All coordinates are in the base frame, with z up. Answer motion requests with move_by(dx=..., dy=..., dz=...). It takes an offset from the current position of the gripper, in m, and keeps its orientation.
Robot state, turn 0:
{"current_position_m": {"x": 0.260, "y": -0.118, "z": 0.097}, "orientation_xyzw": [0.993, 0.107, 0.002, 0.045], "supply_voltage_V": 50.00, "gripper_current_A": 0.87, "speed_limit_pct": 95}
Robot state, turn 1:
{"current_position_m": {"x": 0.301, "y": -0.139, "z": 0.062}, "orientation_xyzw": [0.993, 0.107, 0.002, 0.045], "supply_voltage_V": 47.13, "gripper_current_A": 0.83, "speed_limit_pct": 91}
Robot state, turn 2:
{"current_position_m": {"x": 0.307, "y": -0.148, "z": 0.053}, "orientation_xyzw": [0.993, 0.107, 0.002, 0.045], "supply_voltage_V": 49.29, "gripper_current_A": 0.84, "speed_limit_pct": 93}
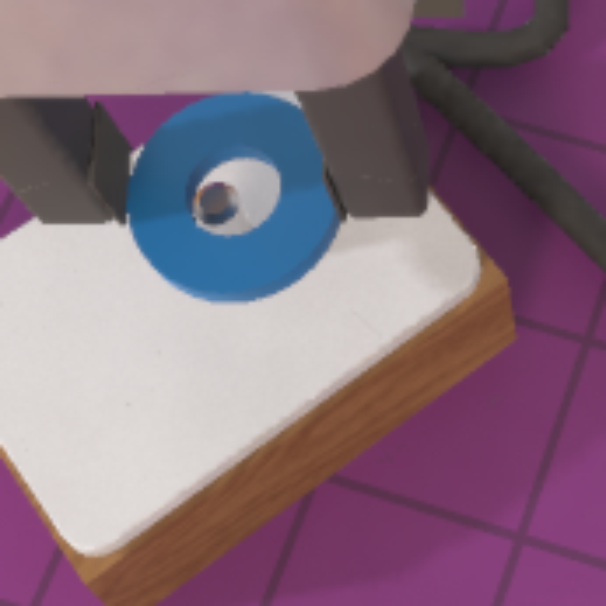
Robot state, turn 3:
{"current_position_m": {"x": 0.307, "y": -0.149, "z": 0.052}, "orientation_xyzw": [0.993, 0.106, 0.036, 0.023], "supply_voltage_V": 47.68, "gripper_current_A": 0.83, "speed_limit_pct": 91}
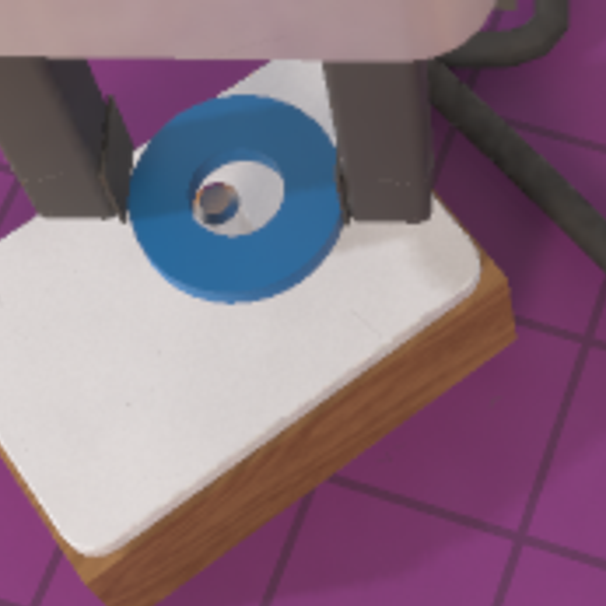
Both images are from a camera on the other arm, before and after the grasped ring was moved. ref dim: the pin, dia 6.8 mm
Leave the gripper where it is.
move_by(dx=0.000, dy=0.000, dz=0.000)
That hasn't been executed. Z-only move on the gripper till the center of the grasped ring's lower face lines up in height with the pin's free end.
move_by(dx=0.000, dy=0.000, dz=-0.001)
